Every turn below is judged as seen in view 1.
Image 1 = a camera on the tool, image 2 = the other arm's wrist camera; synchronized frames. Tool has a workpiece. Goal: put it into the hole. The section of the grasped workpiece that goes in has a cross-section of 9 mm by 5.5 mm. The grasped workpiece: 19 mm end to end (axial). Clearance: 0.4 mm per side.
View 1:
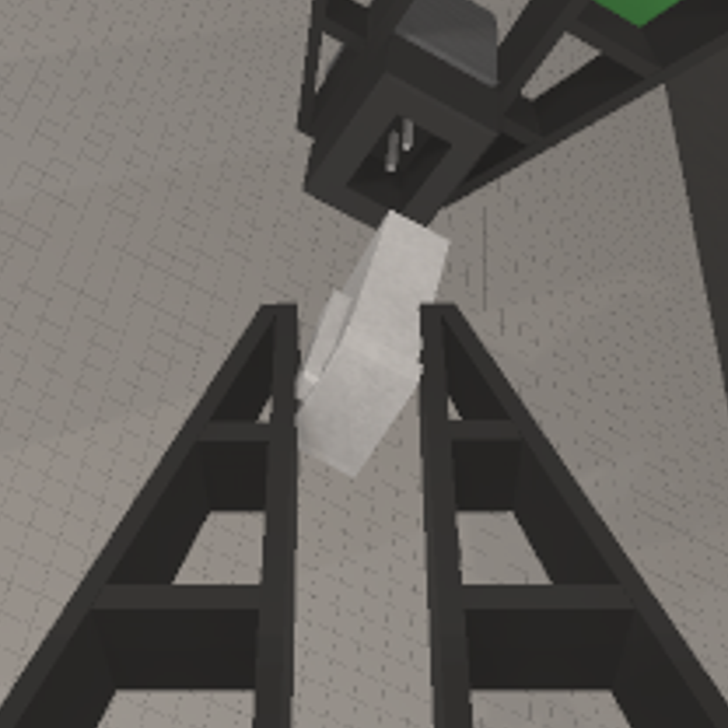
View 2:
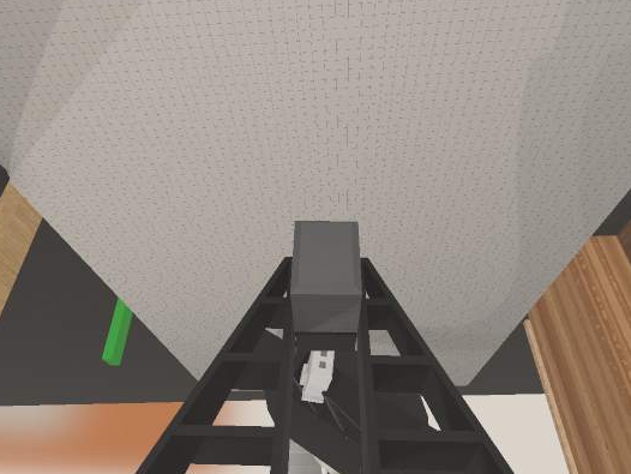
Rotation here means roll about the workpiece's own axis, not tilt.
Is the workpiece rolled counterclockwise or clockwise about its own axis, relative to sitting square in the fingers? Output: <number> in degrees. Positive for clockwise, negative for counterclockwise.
26
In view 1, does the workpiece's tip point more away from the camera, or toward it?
Away
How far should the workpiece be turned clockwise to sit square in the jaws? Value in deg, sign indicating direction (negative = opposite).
-26
